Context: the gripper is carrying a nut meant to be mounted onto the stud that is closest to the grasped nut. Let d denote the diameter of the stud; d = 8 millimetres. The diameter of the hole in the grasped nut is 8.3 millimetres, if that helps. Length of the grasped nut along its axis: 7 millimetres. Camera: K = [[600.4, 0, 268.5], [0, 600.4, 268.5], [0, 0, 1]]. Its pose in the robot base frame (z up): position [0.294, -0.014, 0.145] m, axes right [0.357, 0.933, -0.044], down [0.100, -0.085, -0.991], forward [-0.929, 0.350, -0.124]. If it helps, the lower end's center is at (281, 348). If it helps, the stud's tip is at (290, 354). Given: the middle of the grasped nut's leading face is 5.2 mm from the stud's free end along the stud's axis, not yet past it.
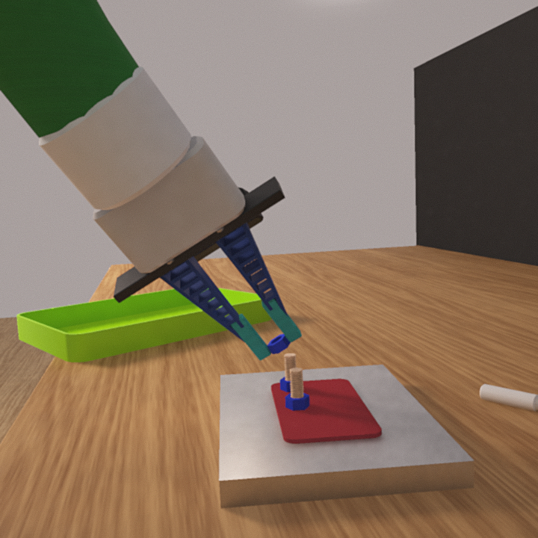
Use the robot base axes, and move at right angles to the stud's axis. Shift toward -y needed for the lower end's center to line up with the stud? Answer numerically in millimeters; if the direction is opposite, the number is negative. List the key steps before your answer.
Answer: Move to the right ≈ 5.1 mm, along [0.37, 0.93, 0.00]
Move away from the viewer ≈ 2.5 mm, along [-0.93, 0.37, 0.00]
y: 5.1 × 0.93 + 2.5 × 0.37 = 5.7 mm
=> -5.7
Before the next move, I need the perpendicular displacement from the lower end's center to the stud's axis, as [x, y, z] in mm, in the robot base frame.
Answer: [-0.4, 5.7, 0.0]
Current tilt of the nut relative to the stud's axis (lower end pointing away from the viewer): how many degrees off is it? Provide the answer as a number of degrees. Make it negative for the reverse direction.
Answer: 4
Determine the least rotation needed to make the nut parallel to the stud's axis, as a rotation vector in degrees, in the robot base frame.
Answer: [-29, 8, 0]
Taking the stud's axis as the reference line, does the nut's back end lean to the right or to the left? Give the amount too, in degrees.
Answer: Left, 30°
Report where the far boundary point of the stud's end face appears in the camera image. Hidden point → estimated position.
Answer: (289, 353)
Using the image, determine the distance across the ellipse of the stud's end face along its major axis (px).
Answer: 12 px
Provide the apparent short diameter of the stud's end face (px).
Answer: 3 px
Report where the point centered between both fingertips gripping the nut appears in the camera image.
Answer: (280, 346)
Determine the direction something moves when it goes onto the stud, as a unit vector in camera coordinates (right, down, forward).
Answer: [0.04, 0.99, 0.12]
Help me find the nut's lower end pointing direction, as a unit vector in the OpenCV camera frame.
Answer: [0.54, 0.83, 0.16]
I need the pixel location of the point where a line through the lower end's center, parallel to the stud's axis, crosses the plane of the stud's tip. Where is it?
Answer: (282, 356)
